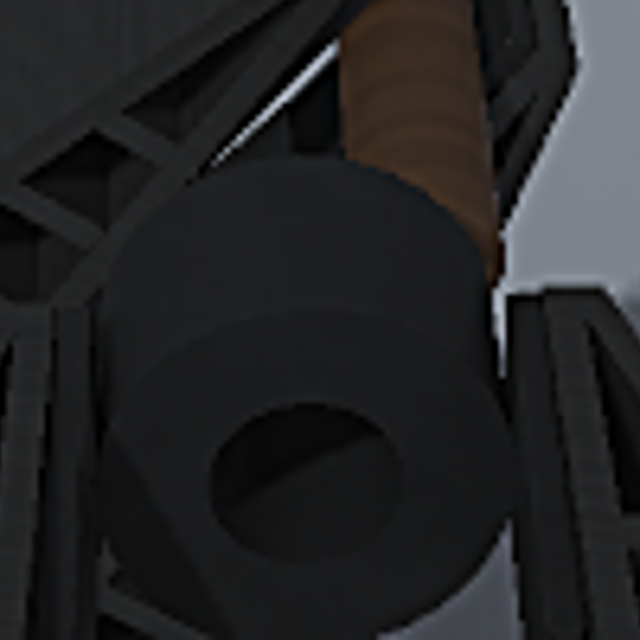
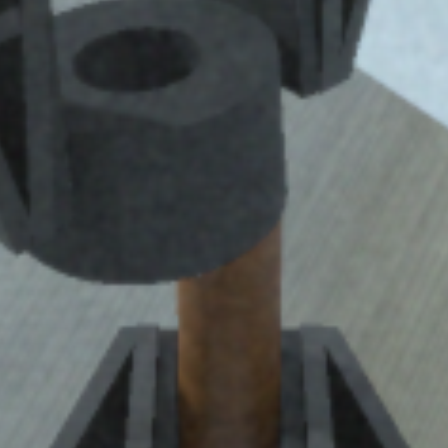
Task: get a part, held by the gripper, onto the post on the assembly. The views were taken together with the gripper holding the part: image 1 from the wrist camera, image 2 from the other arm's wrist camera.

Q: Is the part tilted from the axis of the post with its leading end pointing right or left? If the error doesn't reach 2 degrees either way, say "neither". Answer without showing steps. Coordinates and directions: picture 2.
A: right
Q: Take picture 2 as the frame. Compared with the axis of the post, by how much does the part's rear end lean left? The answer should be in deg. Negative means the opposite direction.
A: 3.9
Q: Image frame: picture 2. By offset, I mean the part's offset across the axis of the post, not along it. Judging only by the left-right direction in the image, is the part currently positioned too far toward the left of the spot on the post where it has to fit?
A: Yes
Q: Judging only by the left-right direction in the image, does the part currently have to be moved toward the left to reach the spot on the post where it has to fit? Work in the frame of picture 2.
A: No
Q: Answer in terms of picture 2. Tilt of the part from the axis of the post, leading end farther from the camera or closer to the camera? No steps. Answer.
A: closer
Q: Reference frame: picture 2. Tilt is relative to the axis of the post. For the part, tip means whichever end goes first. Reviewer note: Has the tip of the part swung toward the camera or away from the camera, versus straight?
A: The tip has swung 5.4° toward the camera.
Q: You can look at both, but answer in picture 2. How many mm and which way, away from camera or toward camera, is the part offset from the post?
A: 3.9 mm toward the camera.
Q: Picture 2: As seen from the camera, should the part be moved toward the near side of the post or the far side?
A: far
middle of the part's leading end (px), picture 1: (295, 316)
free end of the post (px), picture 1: (431, 277)
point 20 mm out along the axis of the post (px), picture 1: (468, 629)
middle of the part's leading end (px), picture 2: (150, 202)
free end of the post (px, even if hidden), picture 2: (229, 194)
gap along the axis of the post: 2.5 mm
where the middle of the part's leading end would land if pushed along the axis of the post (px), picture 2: (150, 232)
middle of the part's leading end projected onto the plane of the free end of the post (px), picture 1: (293, 278)
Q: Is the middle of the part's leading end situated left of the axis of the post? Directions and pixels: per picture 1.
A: yes
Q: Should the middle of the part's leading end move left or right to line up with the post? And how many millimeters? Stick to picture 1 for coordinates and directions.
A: right, 6.8 mm
